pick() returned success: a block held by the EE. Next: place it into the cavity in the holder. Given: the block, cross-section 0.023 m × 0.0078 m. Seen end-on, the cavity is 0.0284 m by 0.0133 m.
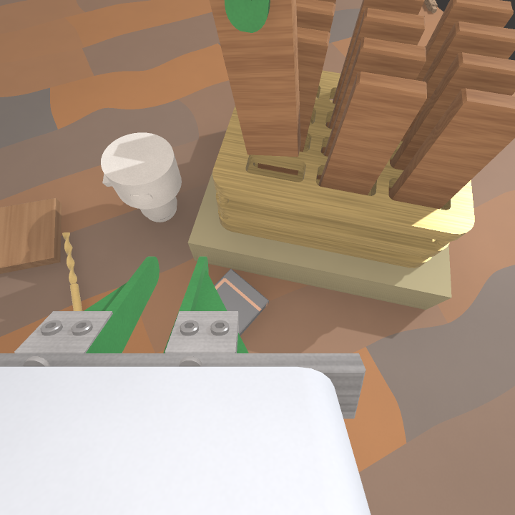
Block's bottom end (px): (274, 150)
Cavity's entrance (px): (276, 166)
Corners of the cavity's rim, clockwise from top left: (250, 151), (307, 161), (303, 183), (244, 172)
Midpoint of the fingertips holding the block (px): (251, 18)
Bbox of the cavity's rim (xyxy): [244, 151, 307, 183]
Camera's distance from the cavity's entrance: 15.4 cm
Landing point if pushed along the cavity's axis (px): (271, 168)

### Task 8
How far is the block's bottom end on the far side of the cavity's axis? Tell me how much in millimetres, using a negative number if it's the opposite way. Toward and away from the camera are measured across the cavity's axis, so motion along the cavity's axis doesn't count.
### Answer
-1.3

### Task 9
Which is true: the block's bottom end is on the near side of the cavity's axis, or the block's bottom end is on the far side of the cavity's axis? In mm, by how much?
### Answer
1.3 mm to the near side

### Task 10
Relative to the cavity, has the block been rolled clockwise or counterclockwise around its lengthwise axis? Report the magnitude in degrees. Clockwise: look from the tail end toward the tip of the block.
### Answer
0°

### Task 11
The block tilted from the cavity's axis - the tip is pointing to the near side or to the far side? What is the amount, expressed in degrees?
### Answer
1° to the near side

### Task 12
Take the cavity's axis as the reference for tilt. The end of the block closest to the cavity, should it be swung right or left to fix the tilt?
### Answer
It should be swung left.

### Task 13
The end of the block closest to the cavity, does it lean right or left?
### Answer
It leans right.

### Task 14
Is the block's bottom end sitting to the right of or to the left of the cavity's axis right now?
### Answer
Left

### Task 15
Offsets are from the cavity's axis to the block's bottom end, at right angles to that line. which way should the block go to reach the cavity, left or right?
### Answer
right

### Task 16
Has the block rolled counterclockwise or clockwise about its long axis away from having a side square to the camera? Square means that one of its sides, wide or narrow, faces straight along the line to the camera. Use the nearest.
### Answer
Clockwise
